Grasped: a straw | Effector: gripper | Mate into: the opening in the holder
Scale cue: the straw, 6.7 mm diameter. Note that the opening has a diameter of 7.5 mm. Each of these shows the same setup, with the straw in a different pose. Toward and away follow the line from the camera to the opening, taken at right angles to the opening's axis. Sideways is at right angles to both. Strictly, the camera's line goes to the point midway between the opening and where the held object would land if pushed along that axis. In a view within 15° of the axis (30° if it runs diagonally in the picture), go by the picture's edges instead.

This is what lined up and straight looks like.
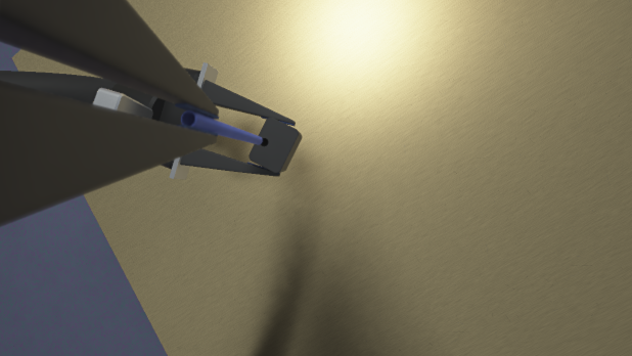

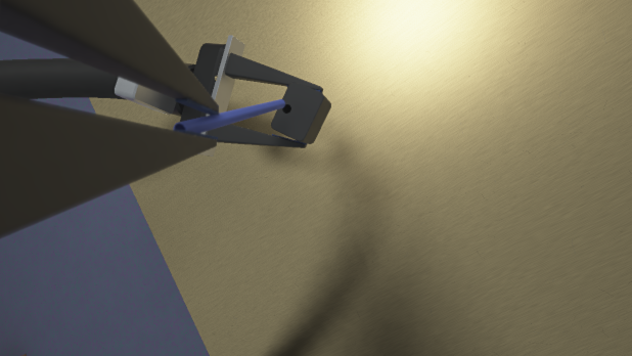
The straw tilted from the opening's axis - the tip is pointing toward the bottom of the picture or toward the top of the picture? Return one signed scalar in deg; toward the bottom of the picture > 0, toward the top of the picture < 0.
-14
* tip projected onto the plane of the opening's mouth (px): [286, 107]

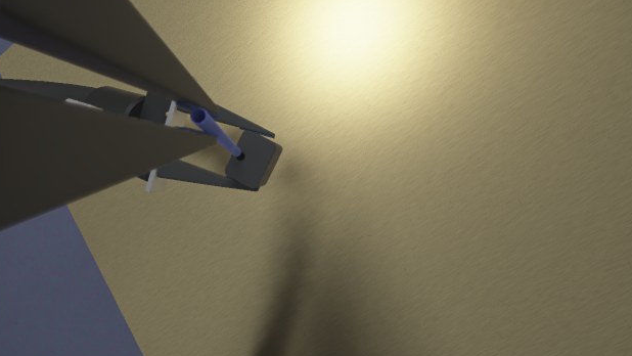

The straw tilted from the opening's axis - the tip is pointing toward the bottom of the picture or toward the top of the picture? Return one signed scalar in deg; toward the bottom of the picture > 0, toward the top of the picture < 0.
6

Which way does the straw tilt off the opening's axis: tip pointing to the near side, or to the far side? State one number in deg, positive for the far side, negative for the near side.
9
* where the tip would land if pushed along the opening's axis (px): [239, 152]

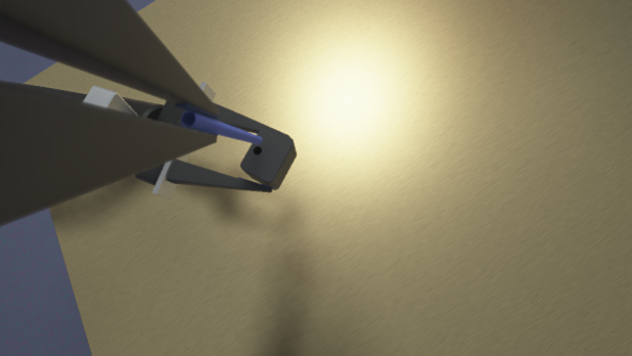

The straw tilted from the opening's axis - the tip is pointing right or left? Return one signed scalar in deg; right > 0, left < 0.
3

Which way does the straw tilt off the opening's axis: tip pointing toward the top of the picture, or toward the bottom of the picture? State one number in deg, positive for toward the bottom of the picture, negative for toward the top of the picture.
-15
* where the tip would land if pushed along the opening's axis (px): [260, 144]

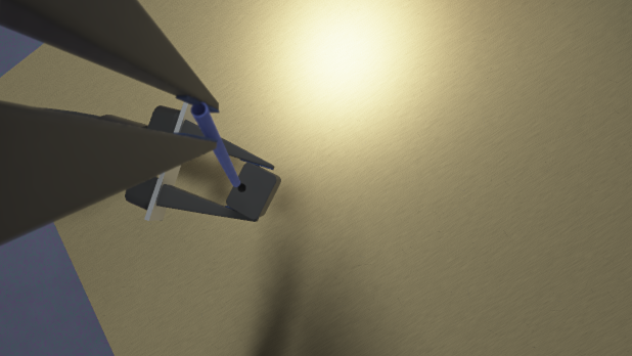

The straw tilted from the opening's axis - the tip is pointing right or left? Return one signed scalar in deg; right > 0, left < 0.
-8

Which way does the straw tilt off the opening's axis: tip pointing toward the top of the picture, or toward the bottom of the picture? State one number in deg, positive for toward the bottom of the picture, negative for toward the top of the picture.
13
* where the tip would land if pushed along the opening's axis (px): [242, 183]
